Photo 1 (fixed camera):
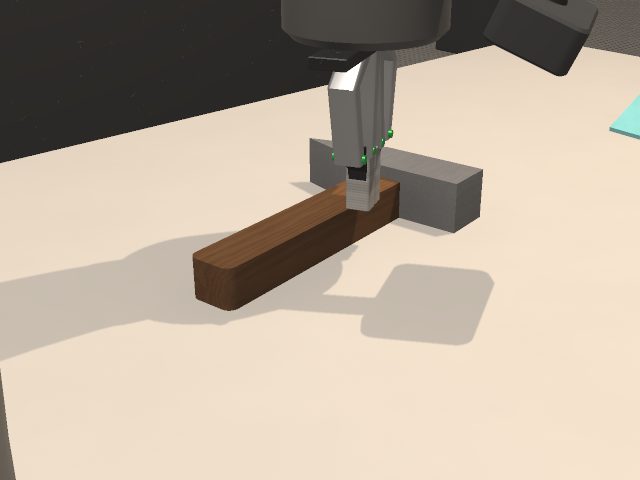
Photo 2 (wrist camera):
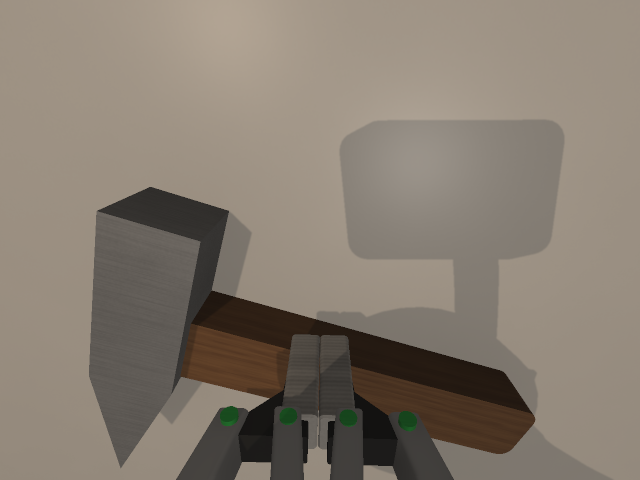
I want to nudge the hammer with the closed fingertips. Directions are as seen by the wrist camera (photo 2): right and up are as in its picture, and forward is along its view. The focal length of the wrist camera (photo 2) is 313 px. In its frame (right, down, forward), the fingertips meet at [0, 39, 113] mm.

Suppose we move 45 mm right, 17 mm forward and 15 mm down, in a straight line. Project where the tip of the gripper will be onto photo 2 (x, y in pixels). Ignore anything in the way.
[428, 369]

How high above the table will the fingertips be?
15 mm

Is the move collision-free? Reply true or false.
false
